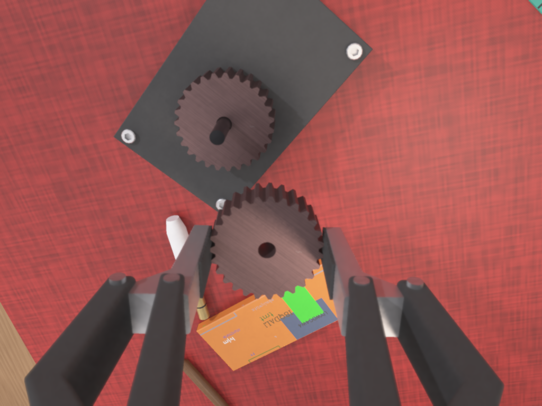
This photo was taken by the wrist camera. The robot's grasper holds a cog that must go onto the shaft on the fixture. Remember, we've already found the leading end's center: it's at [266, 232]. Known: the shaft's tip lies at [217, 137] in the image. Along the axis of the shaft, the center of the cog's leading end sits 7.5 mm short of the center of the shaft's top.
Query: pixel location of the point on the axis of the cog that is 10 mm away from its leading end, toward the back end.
[266, 243]
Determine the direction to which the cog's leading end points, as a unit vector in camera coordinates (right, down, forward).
[-0.02, -0.36, 0.93]
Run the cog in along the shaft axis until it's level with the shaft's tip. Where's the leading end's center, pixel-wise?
[267, 223]
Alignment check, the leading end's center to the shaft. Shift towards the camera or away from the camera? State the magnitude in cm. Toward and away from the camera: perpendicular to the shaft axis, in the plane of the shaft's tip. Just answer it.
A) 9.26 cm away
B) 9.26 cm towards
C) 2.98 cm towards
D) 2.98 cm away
C
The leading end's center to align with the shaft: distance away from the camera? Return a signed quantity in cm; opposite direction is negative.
-2.98
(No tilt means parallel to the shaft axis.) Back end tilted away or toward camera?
toward
